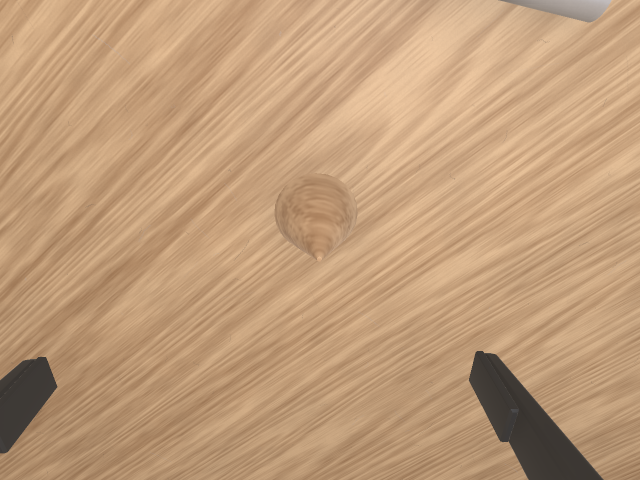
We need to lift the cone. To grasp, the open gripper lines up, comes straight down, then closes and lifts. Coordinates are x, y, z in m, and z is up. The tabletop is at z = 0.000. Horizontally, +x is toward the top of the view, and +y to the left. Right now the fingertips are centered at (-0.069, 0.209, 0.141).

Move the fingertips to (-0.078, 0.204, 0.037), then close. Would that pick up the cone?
Yes.
